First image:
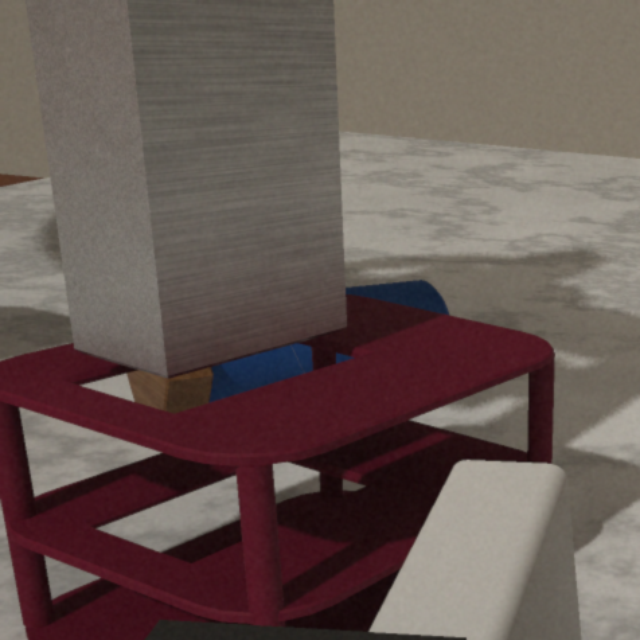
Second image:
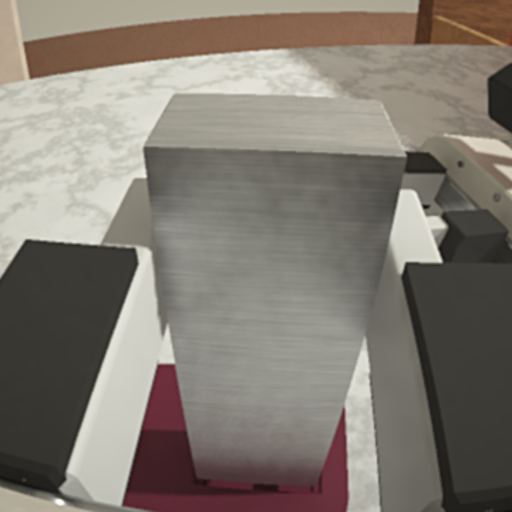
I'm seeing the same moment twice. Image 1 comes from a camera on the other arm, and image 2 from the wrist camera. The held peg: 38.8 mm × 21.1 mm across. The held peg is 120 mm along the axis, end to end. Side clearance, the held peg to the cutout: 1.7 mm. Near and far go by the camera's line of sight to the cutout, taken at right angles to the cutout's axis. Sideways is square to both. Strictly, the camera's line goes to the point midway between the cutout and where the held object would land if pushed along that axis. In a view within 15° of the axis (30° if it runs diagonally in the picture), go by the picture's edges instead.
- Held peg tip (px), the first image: (219, 341)
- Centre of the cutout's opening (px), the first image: (226, 364)
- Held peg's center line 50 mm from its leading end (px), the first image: (191, 23)
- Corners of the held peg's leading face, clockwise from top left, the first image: (82, 353), (260, 311), (340, 331), (168, 378)
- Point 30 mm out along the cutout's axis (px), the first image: (209, 183)
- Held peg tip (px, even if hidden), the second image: (258, 456)
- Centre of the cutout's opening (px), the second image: (258, 457)
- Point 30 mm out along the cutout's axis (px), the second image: (261, 417)
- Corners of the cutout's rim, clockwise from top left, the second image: (202, 423), (319, 430), (319, 491), (193, 483)
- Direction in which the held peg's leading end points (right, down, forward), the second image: [0.02, 0.83, 0.55]
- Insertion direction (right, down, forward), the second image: [0.02, 0.83, 0.56]
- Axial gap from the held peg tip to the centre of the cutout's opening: 4 mm
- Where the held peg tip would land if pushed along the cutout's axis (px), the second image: (258, 460)
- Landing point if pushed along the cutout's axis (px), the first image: (221, 362)
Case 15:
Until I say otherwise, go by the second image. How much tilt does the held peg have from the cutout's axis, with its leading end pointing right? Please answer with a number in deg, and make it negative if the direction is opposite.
0.0
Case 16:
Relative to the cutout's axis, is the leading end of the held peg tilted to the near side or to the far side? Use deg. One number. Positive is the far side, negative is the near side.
-0.5
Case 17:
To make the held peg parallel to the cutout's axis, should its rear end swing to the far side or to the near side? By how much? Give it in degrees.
Near side, 0.5 deg
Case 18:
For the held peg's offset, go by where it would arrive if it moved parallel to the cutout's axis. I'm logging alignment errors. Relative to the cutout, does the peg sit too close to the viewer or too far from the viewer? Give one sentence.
It sits too close to the viewer.
